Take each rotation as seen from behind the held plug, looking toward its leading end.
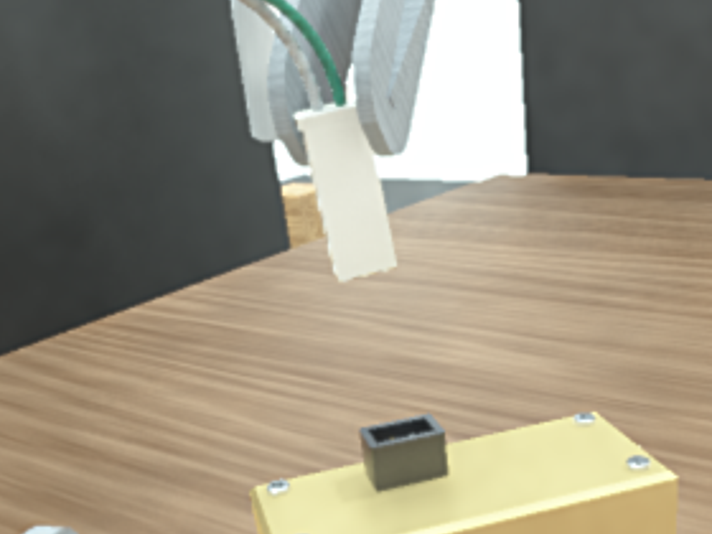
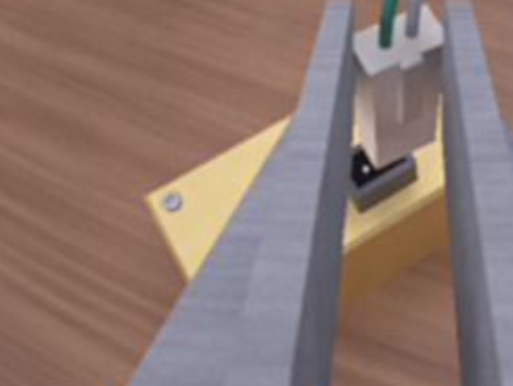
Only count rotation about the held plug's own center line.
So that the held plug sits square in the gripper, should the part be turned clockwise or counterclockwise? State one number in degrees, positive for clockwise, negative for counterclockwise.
+28.3
